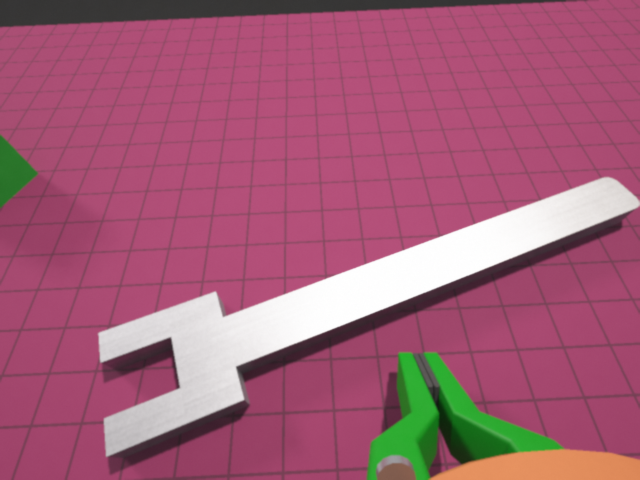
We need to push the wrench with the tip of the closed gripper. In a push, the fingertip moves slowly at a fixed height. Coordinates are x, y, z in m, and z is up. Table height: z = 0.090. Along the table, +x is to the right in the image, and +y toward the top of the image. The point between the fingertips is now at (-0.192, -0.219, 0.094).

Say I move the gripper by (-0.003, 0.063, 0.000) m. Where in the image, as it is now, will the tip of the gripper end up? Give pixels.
(385, 199)

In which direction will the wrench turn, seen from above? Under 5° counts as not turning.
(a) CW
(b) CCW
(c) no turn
b
